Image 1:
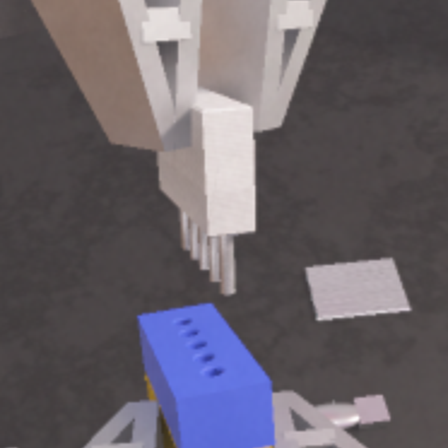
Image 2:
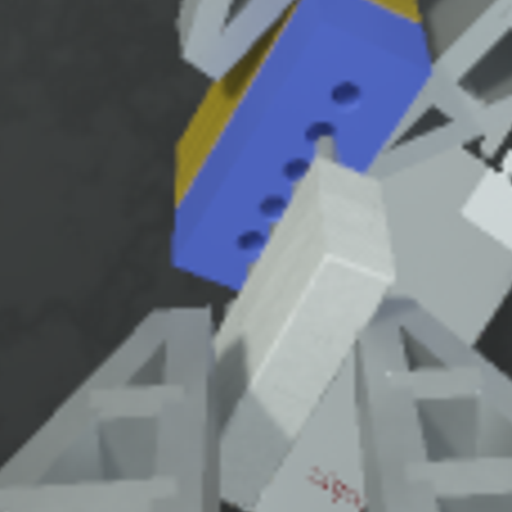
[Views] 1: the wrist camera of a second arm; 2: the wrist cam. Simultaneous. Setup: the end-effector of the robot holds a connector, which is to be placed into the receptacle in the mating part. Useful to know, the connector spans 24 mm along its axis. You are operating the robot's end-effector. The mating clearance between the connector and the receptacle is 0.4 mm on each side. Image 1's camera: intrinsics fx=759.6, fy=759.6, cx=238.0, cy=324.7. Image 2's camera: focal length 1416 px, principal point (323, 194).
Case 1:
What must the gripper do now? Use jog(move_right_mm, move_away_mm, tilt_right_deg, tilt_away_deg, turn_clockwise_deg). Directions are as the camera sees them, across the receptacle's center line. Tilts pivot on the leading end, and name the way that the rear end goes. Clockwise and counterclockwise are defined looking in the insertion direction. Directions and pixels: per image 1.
jog(-2.7, -0.4, -2, 3, 2)

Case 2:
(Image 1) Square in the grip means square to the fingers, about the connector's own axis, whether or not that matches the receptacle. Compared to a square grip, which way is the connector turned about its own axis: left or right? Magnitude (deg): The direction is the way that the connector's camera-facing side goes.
Left, 28.1°
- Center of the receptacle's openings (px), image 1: (196, 344)
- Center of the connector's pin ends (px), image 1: (206, 267)
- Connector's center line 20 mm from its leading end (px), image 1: (198, 124)
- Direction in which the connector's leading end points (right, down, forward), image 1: [0.03, 0.91, 0.41]
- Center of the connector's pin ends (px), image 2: (278, 229)
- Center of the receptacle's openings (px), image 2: (297, 172)
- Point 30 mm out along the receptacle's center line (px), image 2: (313, 373)
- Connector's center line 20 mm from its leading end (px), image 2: (286, 362)
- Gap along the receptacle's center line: 11.4 mm
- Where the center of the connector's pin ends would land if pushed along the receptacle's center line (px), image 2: (274, 162)
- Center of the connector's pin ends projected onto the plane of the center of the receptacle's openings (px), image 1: (213, 341)
